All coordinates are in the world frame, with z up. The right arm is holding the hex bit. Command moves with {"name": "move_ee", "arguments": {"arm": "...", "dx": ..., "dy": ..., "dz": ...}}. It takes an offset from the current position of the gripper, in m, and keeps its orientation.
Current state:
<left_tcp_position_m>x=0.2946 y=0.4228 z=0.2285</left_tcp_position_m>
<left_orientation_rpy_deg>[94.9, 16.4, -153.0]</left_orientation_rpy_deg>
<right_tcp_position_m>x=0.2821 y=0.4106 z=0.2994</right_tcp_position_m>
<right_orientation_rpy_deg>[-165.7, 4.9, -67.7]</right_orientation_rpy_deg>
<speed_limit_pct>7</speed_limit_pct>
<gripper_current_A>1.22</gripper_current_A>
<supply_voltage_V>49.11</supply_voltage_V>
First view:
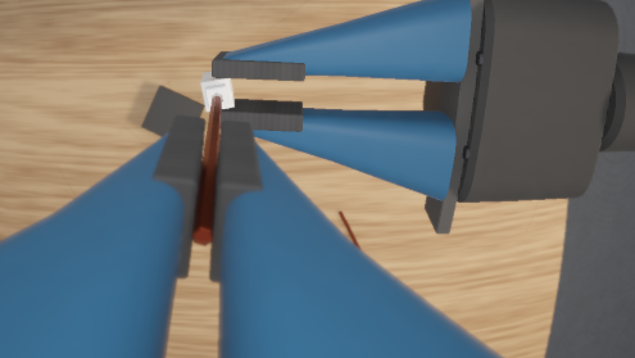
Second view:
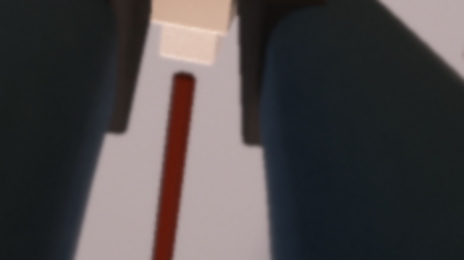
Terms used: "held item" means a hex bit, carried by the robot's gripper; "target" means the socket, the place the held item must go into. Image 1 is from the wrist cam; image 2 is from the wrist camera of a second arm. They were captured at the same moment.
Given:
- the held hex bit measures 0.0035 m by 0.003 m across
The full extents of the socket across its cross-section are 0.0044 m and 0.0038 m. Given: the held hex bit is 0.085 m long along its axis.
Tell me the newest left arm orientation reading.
[94.9, 16.4, -153.0]
